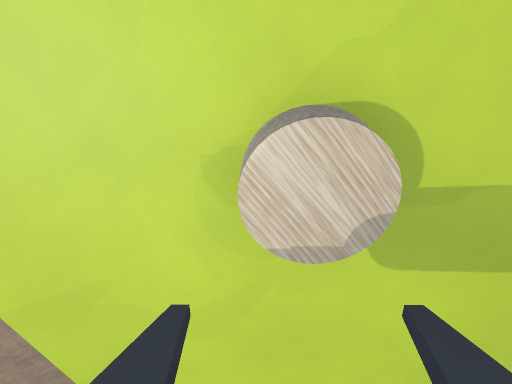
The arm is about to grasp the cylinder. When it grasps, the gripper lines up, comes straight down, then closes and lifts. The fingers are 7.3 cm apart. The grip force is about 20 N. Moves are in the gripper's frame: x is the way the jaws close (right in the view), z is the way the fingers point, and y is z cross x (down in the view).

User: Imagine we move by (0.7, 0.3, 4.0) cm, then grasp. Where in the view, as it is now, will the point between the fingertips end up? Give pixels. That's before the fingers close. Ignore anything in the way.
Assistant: (303, 250)

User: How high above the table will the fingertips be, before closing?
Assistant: 1.1 cm

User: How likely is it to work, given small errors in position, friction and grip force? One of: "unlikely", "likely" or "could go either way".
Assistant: unlikely

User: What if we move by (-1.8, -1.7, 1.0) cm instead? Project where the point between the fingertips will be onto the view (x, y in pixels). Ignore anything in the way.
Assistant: (243, 250)

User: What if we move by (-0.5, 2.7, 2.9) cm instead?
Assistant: (277, 307)
